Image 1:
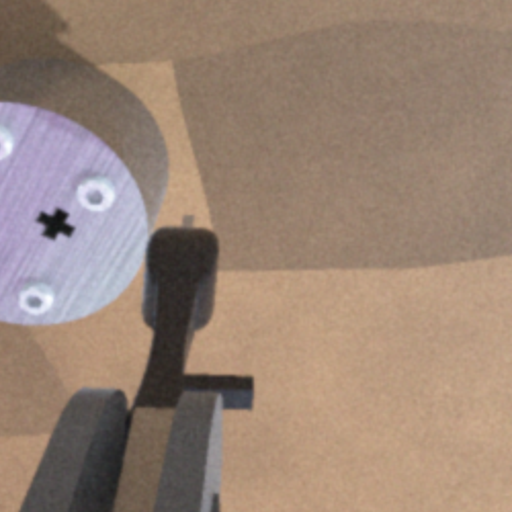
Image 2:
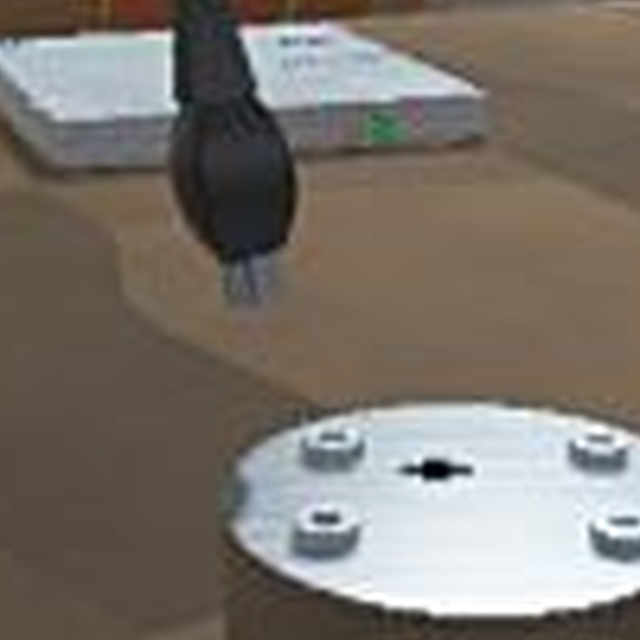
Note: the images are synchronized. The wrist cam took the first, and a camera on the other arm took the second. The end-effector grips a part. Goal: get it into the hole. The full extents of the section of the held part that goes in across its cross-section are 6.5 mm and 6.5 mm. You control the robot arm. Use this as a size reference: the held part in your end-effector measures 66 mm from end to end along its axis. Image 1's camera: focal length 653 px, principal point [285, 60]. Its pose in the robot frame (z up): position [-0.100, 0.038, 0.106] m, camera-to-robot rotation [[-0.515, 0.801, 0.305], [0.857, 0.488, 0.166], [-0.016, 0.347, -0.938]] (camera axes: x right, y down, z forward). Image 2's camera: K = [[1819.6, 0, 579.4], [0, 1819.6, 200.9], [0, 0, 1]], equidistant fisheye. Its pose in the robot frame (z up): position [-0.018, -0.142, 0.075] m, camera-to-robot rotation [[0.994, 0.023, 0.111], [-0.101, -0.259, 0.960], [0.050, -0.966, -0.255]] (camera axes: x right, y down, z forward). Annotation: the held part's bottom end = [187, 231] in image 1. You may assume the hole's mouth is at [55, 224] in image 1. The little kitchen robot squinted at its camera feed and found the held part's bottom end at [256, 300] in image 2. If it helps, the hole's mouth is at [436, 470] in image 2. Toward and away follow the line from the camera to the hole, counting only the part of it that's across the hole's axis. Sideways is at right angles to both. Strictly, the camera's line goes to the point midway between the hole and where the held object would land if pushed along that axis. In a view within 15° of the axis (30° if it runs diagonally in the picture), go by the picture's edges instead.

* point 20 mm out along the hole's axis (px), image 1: [14, 293]
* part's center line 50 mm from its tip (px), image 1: [153, 452]
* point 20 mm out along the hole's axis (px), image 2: [441, 291]
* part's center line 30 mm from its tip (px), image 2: [208, 46]
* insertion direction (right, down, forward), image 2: [-0.05, 0.97, 0.26]
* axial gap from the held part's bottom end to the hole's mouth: 11.7 mm
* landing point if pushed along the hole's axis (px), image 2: [257, 396]
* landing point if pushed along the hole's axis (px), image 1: [197, 195]

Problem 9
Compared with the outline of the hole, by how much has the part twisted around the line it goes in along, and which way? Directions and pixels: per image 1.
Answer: Anticlockwise, 25°.

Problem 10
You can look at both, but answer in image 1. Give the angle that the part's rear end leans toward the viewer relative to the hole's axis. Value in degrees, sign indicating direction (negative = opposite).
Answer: 11

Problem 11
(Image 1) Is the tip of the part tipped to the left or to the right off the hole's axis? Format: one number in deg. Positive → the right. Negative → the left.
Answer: -1

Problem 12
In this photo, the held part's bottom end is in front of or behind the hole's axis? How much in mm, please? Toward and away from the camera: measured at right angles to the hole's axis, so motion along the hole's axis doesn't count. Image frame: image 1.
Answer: in front, 18.0 mm

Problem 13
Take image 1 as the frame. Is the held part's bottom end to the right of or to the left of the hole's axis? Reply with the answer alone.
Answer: right

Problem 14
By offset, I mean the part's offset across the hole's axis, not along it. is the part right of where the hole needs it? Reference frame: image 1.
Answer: yes

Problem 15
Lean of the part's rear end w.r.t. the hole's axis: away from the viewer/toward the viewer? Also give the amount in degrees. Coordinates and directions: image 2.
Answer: 0°
